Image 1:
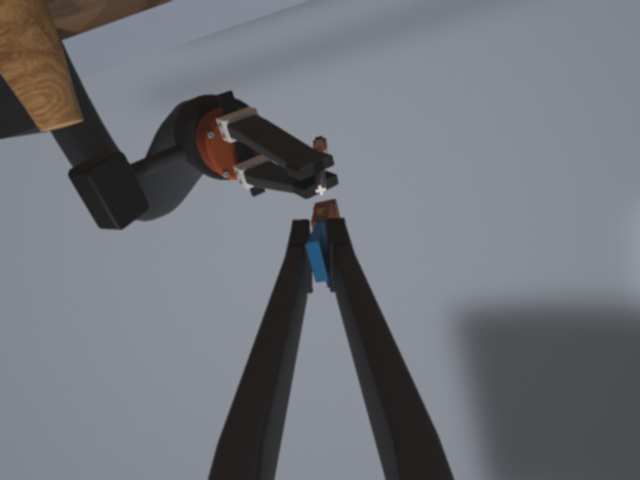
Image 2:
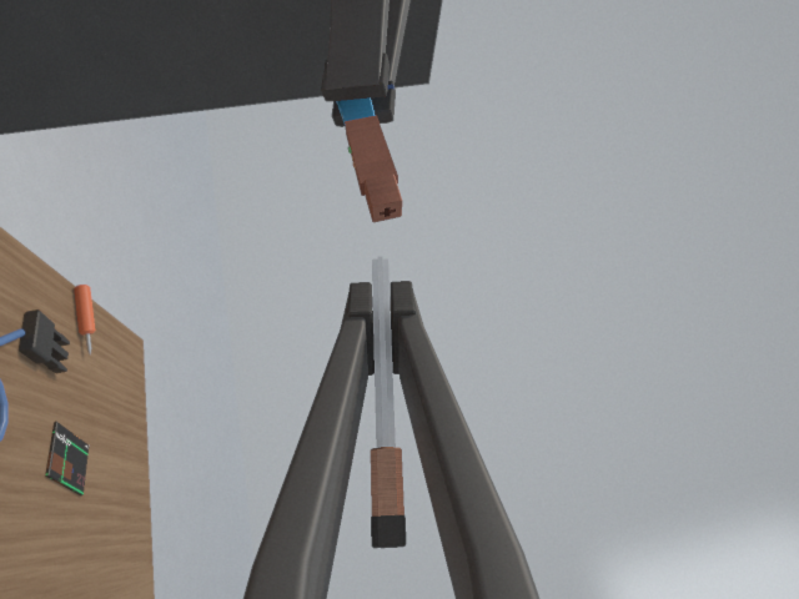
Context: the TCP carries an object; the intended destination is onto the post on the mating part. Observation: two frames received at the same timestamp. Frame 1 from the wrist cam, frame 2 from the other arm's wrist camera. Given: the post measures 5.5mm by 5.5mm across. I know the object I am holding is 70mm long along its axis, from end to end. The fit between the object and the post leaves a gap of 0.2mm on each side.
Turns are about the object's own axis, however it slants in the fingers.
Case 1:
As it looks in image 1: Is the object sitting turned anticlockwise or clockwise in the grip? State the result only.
Anticlockwise

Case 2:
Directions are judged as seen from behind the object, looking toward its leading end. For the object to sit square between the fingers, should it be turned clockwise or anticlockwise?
Clockwise

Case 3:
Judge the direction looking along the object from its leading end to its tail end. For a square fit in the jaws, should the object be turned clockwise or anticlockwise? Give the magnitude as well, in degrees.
Anticlockwise, 11 degrees

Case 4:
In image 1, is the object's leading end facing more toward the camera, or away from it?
Away
